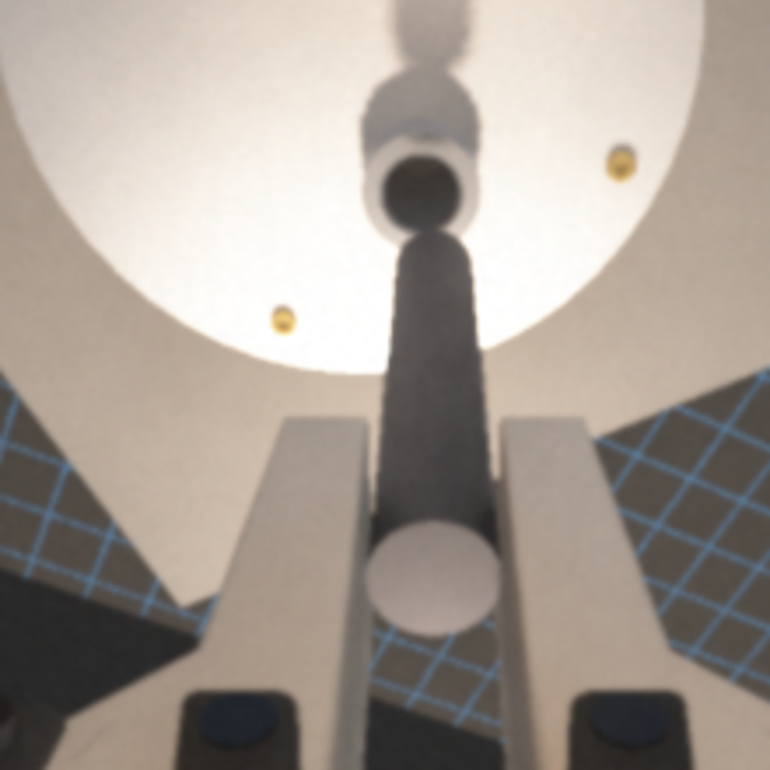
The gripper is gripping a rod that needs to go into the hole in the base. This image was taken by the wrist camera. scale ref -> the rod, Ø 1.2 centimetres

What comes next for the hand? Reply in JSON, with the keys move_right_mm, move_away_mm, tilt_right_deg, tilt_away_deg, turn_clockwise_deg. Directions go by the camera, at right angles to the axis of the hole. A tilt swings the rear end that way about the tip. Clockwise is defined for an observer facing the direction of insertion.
{"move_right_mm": -1.6, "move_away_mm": -4.7, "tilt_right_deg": 1, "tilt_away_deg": 3, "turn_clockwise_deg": 0}
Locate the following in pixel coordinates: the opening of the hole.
(421, 195)
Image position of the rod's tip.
(434, 269)
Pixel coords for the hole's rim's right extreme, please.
(460, 193)
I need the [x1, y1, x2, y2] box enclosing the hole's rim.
[383, 156, 460, 232]
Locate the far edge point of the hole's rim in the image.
(422, 232)
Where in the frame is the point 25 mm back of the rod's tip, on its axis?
(434, 332)
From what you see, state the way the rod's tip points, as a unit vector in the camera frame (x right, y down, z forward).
[0.00, -0.52, 0.85]
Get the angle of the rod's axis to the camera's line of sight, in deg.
19°
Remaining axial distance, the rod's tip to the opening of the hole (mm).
20.0 mm
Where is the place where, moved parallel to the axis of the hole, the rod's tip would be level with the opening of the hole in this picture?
(432, 223)
